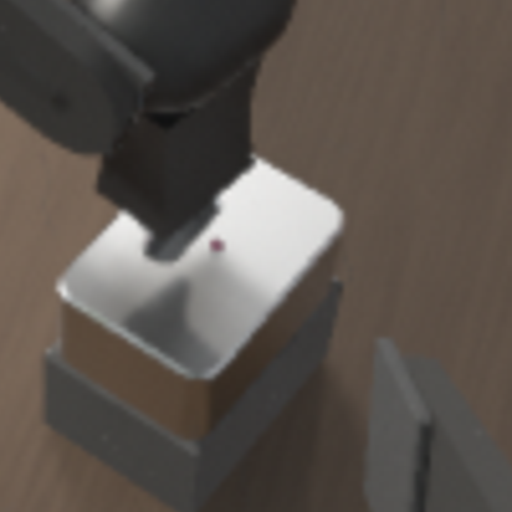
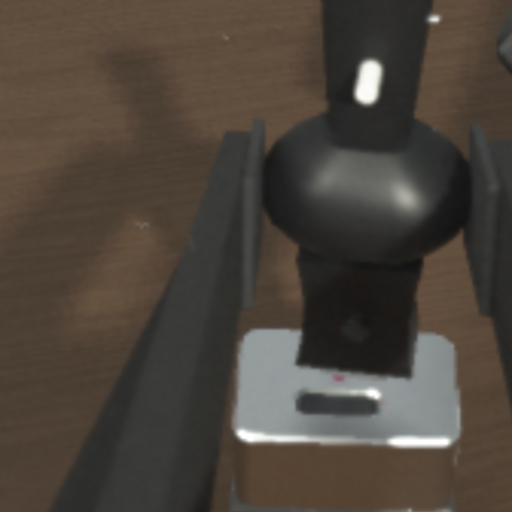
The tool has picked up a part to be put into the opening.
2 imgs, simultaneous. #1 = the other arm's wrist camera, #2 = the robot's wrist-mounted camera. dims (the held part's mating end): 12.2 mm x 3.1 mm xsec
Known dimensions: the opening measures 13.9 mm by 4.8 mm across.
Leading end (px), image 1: (174, 208)
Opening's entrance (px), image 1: (182, 225)
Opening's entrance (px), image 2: (338, 402)
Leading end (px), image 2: (356, 371)
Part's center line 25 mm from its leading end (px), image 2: (363, 251)
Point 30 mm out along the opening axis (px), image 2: (345, 256)
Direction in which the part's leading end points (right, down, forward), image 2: [-0.03, 0.80, 0.60]
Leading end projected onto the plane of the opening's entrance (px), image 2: (354, 402)
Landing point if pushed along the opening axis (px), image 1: (172, 237)
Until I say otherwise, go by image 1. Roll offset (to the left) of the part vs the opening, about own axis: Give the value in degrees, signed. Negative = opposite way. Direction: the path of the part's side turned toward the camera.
6.8
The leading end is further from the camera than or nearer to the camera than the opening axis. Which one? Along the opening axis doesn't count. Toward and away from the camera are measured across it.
Nearer
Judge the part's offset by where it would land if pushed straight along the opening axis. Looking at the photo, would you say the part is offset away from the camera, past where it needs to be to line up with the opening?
No
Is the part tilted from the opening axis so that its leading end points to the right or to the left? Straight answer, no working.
Right
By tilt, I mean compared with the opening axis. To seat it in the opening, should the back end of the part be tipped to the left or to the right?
right
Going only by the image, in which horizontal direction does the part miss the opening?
Leftward
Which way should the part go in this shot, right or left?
It should go right.
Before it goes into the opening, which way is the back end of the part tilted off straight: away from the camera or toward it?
The back end is tilted 1.6° away from the camera.
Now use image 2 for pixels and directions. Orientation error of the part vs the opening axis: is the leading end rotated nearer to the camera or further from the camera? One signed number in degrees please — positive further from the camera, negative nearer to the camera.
2.7
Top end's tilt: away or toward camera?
toward
